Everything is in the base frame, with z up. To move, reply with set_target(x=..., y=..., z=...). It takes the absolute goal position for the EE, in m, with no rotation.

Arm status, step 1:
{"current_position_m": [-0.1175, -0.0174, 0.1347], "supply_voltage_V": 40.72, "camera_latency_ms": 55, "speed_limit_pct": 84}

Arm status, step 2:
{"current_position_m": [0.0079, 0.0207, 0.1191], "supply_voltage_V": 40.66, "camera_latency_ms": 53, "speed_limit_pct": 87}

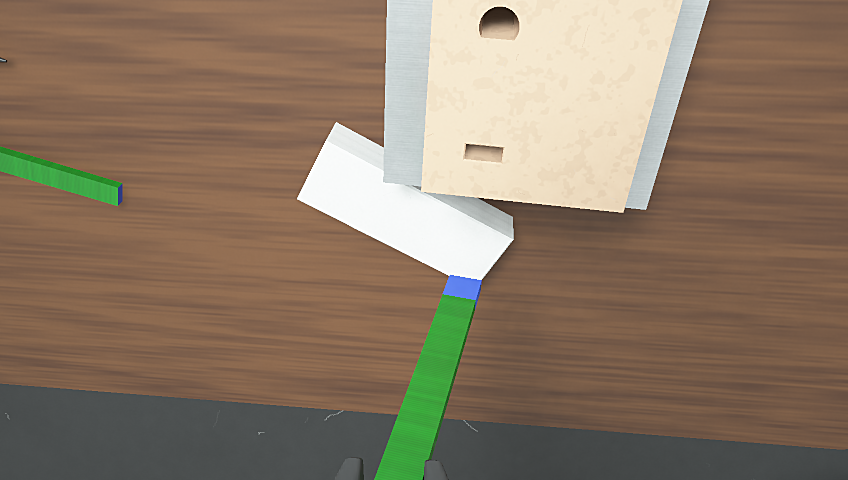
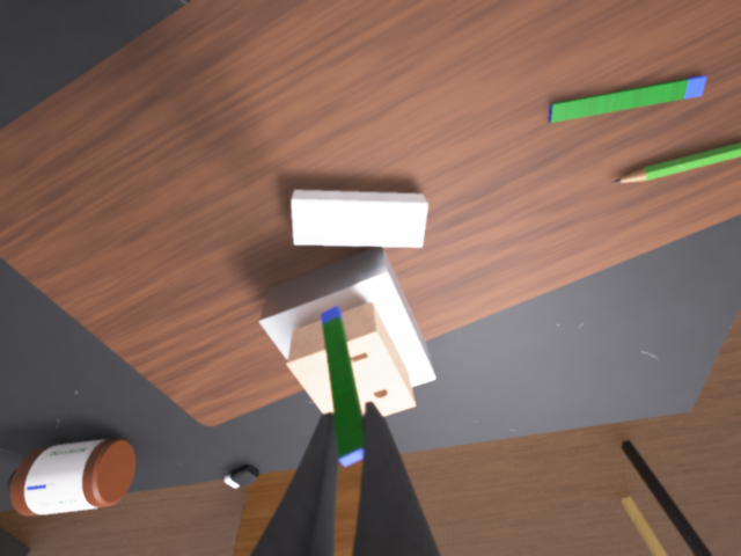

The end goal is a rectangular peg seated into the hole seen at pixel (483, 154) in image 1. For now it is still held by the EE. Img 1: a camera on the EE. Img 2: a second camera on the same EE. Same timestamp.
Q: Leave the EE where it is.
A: set_target(x=0.0079, y=0.0207, z=0.1191)
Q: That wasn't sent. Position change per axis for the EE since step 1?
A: [0.1254, 0.0381, -0.0156]
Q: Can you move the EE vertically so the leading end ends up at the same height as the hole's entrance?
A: set_target(x=0.0079, y=0.0207, z=0.1146)
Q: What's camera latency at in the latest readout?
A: 53 ms
